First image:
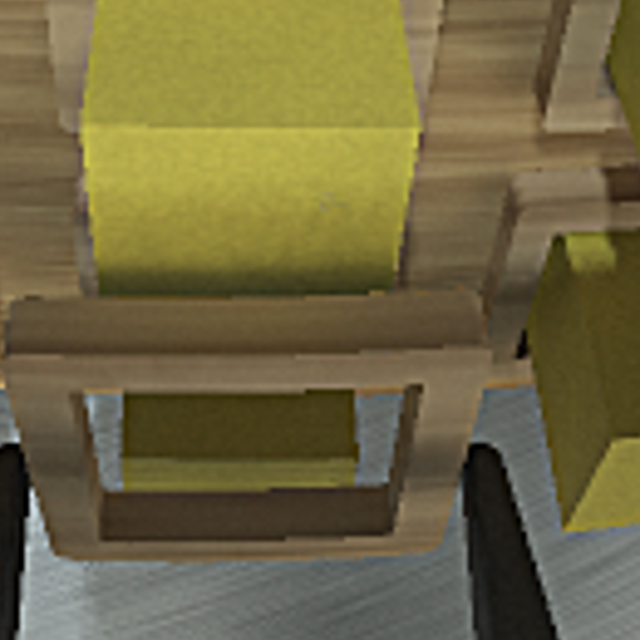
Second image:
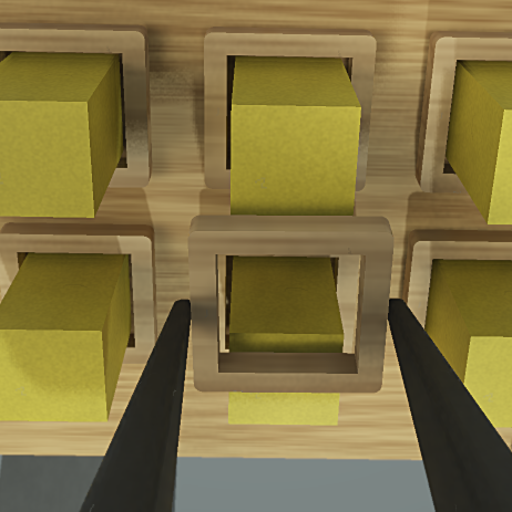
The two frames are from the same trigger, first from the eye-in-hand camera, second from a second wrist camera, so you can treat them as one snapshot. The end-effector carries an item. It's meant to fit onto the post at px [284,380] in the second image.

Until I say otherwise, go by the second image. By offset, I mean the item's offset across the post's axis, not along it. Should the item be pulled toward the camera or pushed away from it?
pushed
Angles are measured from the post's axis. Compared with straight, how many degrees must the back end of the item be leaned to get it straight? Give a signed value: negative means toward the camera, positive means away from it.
-2°
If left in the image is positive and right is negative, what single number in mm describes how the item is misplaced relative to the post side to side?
-1.7 mm
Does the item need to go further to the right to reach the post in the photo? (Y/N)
N
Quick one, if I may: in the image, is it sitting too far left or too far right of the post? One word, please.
right
